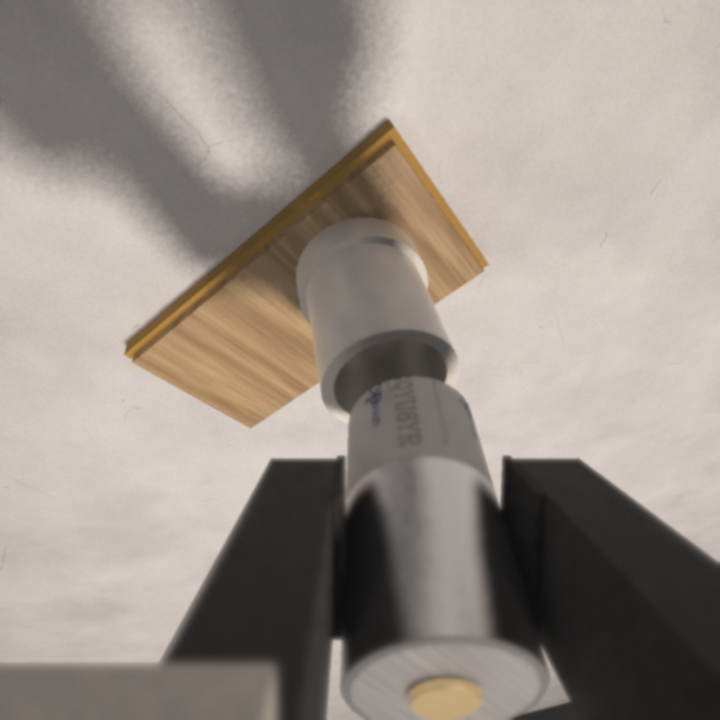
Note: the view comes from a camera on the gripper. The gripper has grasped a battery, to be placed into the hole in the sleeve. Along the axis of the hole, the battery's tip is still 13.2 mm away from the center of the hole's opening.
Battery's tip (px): (409, 425)
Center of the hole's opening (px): (391, 383)
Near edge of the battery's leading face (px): (397, 377)
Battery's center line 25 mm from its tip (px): (422, 525)
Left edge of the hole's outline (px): (335, 400)
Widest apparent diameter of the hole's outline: 116 px
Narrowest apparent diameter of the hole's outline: 77 px
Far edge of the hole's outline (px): (401, 417)
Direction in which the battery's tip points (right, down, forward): [0.00, -0.55, 0.83]
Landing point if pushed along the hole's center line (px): (396, 380)

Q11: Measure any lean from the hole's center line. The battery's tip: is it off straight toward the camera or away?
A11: Away, by 13°.

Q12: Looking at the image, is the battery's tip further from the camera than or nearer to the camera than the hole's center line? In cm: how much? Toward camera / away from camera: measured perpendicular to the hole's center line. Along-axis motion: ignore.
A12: Nearer, 0.05 cm

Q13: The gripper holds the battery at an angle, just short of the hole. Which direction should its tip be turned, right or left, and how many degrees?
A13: Left, 7 degrees

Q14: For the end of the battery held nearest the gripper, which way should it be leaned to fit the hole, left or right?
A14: right
